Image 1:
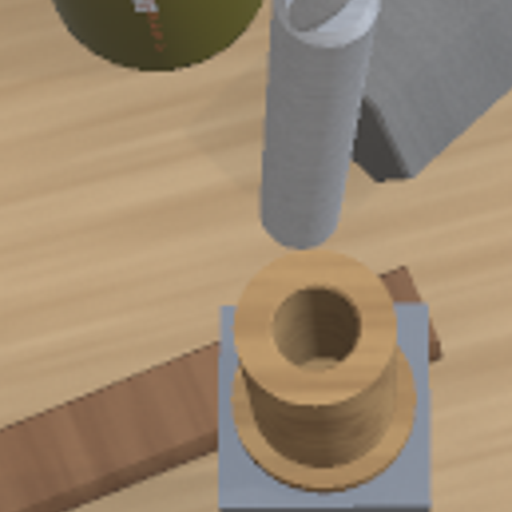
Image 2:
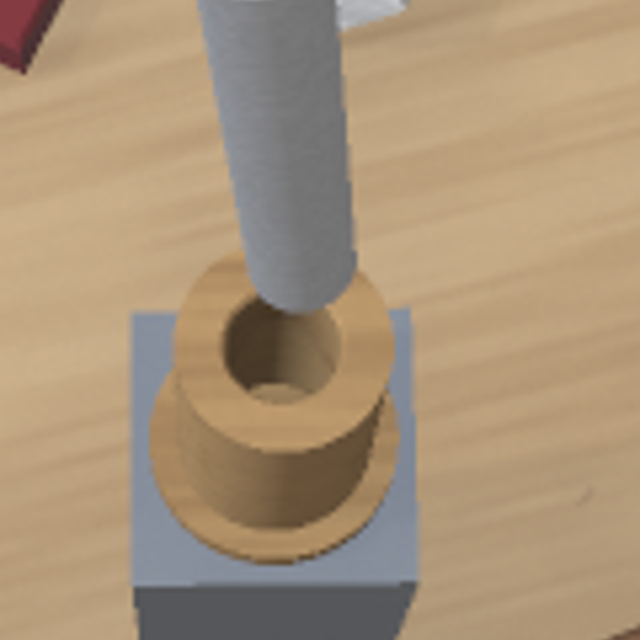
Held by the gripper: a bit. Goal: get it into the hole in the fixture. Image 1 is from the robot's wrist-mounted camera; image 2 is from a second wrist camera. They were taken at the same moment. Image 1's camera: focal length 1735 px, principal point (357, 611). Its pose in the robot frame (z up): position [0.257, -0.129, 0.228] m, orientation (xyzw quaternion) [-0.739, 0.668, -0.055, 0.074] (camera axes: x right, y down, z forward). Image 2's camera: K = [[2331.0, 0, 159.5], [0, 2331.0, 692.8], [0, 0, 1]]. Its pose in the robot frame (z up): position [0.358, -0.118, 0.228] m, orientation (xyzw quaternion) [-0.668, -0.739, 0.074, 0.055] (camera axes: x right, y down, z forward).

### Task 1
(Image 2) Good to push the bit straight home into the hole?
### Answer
No. Swing the bit's tail end 6° to the right and 2° toward the viewer, pivoting on its leading end. Shift the bit 0.6 mm to the left and 2.0 mm away from the viewer. Then guide it straight in.
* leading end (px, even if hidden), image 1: (299, 213)
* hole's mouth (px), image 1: (314, 326)
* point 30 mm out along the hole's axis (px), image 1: (296, 180)
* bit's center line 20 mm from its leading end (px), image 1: (313, 103)
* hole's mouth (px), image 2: (283, 344)
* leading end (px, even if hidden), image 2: (302, 266)
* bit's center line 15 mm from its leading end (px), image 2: (286, 144)
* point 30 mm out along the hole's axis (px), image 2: (303, 154)
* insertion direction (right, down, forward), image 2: [0.02, 0.18, 0.98]
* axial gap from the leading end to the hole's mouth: 19.5 mm
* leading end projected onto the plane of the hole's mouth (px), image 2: (289, 375)
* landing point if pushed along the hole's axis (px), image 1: (310, 304)
